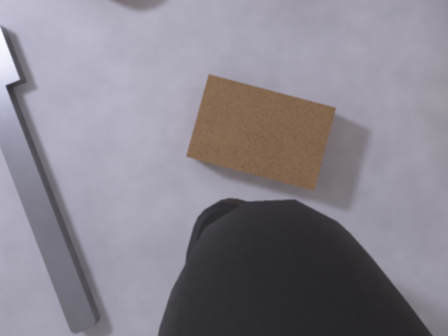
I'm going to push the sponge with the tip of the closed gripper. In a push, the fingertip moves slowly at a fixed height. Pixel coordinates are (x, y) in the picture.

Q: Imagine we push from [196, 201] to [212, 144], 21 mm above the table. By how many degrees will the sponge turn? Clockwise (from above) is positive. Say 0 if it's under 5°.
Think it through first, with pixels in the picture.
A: In the picture, it goes mostly up.
The center of mass is at [261, 133].
The push's line passes left of the center of mass.
Pushing up, left of the center of mass, turns it clockwise.
Answer: 15
